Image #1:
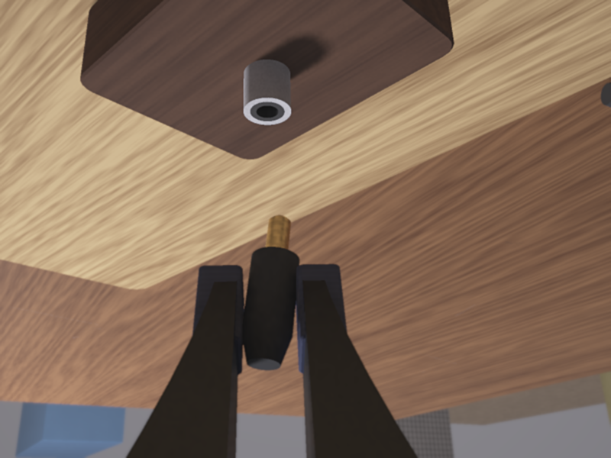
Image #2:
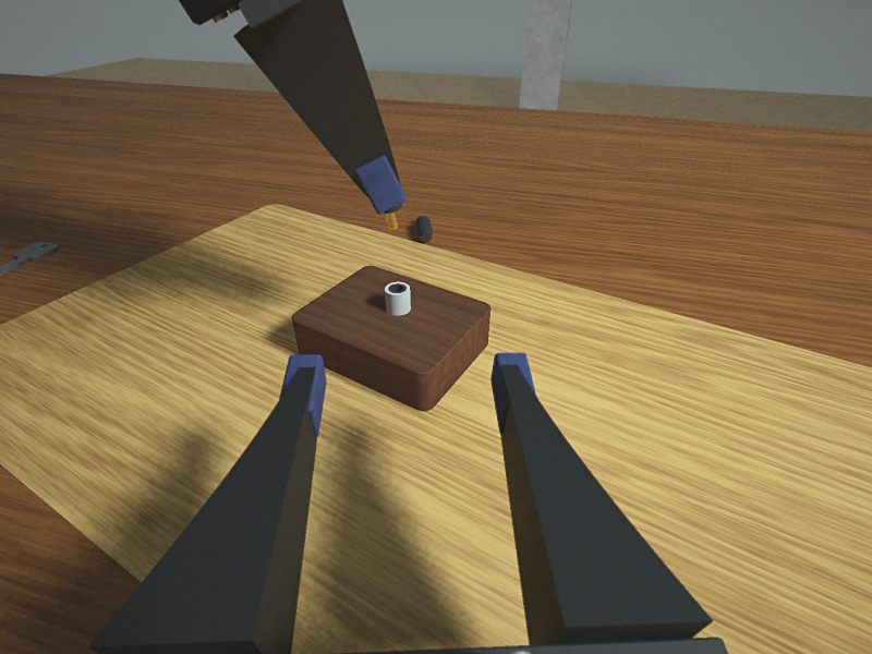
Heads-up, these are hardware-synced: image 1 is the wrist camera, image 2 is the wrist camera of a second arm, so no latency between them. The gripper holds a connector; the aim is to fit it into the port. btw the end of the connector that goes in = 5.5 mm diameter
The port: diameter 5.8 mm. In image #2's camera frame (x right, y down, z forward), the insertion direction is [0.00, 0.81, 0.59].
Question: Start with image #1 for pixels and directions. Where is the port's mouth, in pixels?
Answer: (267, 111)

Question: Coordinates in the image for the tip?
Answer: (280, 219)

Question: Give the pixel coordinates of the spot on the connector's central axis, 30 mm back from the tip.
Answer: (267, 334)

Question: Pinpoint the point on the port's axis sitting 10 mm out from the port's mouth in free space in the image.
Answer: (267, 144)

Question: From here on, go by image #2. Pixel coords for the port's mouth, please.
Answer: (397, 288)

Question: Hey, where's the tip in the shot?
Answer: (393, 227)

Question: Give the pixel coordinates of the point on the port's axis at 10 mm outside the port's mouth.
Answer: (396, 270)

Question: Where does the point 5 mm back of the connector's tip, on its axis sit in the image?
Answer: (391, 218)

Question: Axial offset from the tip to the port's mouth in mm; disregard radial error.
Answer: 31.1 mm

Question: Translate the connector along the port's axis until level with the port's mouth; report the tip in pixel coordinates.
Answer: (396, 285)

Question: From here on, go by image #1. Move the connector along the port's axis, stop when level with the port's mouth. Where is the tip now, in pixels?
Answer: (278, 111)

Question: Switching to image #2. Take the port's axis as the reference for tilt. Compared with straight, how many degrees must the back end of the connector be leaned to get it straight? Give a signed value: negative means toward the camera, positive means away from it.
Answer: +7°

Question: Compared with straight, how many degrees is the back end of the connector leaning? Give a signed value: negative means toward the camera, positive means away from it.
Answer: -7°

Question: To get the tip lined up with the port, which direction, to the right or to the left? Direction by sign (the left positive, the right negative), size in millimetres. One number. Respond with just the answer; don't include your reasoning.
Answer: -0.3

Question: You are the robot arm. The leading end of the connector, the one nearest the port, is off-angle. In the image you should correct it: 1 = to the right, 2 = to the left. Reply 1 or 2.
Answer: 2

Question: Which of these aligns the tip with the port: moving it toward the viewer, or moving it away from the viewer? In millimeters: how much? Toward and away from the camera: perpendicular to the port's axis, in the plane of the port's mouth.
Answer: toward, 2.9 mm

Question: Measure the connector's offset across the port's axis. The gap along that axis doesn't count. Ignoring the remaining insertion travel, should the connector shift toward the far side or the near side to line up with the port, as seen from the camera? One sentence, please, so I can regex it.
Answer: It should shift toward the near side.
